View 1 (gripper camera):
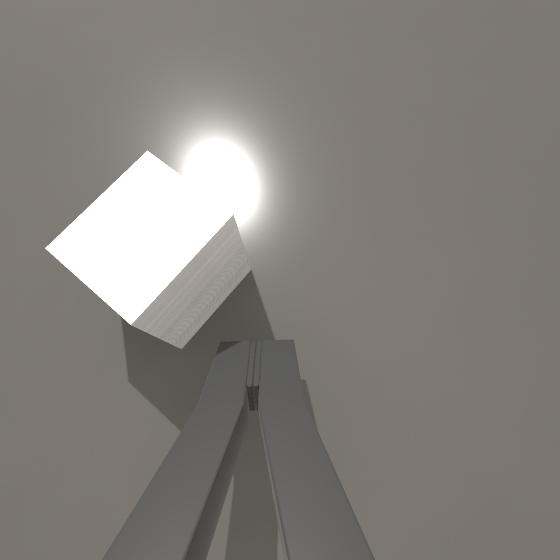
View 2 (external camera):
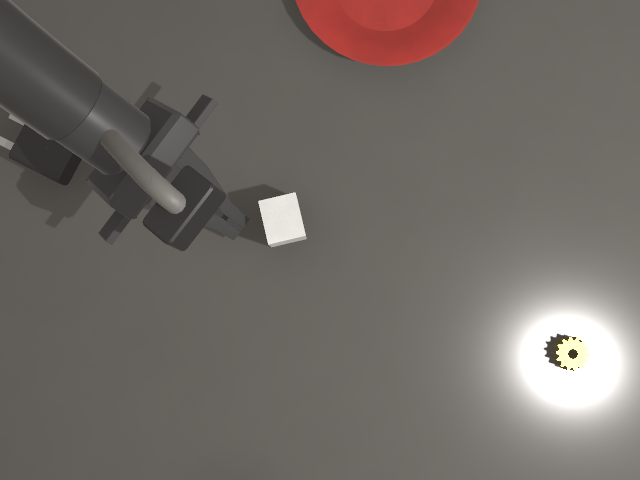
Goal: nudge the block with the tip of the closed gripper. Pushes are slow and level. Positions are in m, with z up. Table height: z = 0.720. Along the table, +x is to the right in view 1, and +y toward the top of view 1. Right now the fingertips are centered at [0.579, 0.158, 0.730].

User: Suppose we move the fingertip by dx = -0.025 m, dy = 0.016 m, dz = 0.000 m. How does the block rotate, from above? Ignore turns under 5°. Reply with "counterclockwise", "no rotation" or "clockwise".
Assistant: clockwise

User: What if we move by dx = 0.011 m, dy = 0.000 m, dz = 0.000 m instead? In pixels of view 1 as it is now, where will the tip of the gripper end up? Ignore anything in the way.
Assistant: [298, 353]

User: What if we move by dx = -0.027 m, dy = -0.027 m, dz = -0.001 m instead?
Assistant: [156, 456]

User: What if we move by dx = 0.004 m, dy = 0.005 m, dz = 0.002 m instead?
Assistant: [272, 334]

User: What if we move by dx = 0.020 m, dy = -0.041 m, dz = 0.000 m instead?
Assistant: [335, 518]
